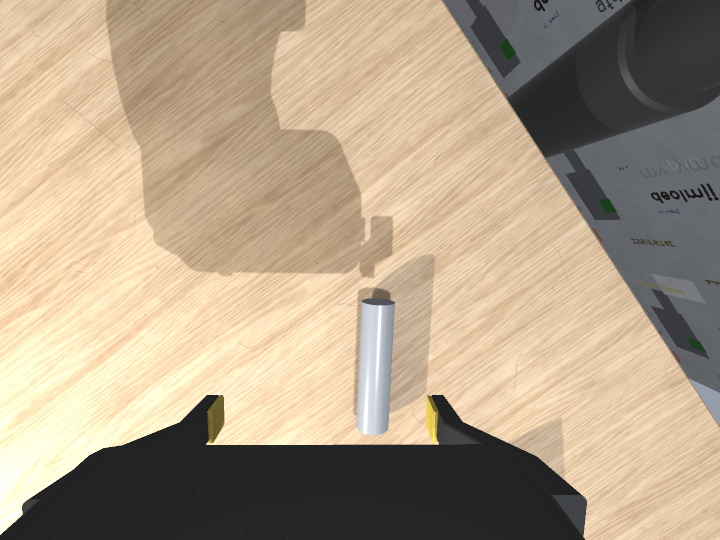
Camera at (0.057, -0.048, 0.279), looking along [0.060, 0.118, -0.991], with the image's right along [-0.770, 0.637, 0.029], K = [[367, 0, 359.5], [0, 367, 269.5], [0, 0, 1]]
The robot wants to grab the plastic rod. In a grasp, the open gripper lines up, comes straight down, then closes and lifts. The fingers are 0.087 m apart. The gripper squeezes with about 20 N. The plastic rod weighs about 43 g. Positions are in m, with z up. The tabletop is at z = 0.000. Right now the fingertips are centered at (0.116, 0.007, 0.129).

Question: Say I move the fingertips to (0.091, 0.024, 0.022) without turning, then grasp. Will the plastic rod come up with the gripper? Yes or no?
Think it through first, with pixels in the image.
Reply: Open fingertips: (316, 329) and (436, 330)
Their height above the table: 0.022 m
Way in: clear.
The fingers overlap it by 0.003 m from their tips.
They meet a corner or a slope.
That's too steep for friction to hold.
Answer: No
